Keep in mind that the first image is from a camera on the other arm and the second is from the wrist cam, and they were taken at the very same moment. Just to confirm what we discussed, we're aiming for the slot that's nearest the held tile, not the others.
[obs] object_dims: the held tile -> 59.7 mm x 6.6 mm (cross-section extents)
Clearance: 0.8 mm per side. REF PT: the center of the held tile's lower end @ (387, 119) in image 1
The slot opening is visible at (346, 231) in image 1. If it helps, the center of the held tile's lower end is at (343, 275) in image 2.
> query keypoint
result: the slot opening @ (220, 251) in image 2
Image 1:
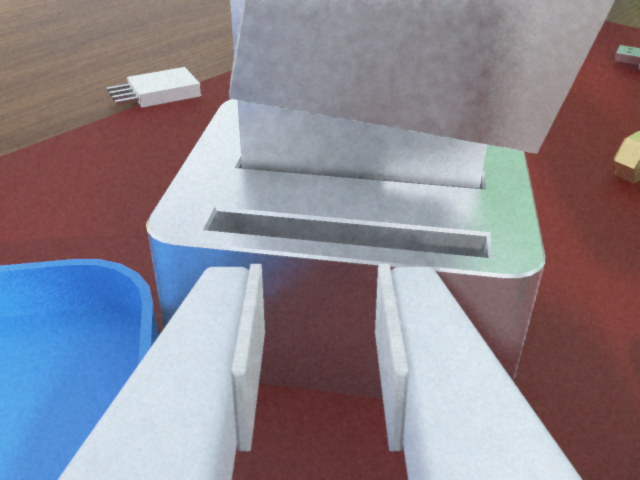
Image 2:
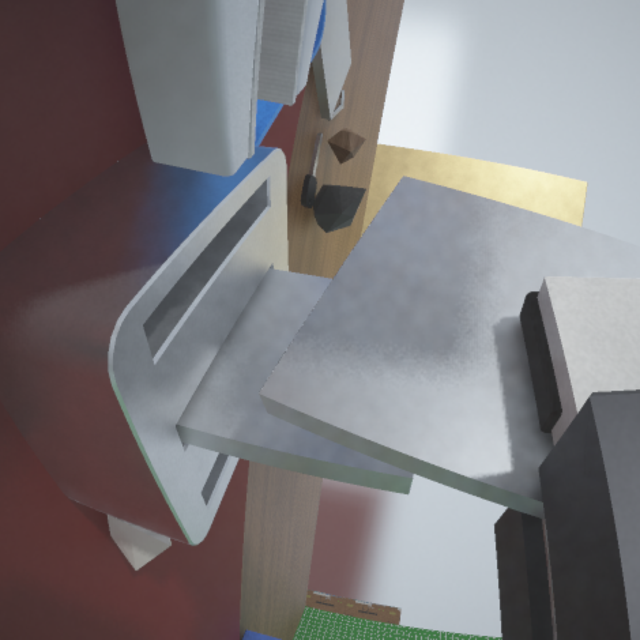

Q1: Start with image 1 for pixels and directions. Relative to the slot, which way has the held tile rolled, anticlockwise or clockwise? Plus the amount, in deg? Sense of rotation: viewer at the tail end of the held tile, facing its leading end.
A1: 13° anticlockwise
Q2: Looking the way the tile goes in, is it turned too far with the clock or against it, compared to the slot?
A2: Against it
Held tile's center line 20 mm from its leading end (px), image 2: (444, 307)
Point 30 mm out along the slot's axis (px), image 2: (353, 272)
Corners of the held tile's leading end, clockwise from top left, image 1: (230, 82), (526, 136), (536, 154), (229, 99)
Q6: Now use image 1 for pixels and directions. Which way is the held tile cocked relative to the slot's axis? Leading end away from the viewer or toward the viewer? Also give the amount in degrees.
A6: 1° away
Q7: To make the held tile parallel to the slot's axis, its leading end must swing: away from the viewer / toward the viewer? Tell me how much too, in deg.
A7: 1° toward
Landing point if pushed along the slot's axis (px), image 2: (203, 252)
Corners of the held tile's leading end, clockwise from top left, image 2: (402, 175), (402, 198), (266, 412), (257, 393)
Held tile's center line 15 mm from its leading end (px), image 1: (413, 44)
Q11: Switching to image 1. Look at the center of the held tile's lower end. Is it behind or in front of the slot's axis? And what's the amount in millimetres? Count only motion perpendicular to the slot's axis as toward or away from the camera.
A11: 5 mm in front
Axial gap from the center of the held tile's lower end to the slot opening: 30 mm
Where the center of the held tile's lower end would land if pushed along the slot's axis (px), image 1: (378, 245)
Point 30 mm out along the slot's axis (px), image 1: (351, 104)
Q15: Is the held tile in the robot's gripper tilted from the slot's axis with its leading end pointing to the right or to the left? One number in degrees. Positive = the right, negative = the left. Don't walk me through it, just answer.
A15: -13
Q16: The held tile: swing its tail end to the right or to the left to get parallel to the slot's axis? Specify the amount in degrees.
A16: 13° left
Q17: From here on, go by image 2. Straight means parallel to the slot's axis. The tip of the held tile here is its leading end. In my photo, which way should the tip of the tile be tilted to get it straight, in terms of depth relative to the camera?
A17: Toward the camera
